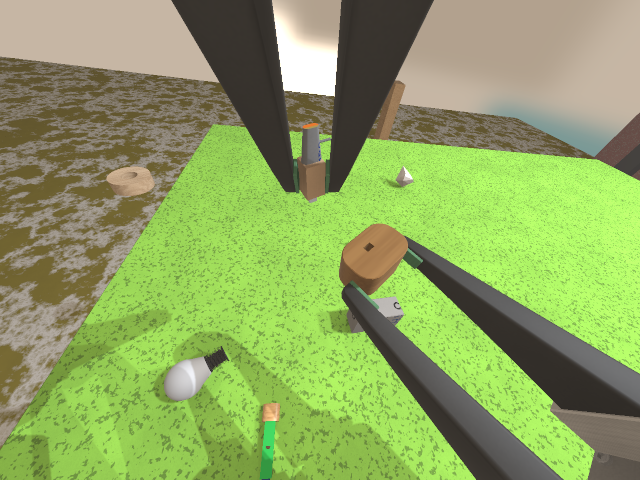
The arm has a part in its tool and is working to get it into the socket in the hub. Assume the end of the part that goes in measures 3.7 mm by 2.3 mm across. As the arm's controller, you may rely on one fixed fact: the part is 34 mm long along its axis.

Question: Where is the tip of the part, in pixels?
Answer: (312, 200)

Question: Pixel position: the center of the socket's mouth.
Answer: (368, 247)

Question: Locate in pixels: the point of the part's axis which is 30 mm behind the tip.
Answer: (310, 137)

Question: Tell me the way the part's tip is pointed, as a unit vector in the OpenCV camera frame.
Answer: [-0.01, 0.59, 0.81]

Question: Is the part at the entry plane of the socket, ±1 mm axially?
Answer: yes

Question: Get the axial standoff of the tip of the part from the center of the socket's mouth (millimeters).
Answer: 1 mm

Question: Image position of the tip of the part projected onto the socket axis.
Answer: (369, 246)

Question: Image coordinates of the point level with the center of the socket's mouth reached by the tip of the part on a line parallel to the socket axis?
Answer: (312, 201)

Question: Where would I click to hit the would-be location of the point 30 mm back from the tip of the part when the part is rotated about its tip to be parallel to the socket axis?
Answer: (310, 137)

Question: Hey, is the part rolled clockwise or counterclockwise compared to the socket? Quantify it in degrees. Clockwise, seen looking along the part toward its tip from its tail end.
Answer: Hard to tell from this view: somewhere between 27 deg clockwise and 4 deg counterclockwise. I'd look again from closer, or from another side.

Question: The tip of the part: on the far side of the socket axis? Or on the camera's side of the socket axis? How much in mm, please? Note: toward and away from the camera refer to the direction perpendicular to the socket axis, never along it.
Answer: far side, 22 mm

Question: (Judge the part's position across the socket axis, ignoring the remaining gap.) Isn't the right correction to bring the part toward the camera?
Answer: Yes

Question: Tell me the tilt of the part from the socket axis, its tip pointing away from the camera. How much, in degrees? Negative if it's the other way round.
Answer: 0

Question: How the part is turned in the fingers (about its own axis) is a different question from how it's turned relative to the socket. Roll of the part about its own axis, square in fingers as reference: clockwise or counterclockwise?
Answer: counterclockwise

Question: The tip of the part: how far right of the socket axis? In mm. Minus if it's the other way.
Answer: -26

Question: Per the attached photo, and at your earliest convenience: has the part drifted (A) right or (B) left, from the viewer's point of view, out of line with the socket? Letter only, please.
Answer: B
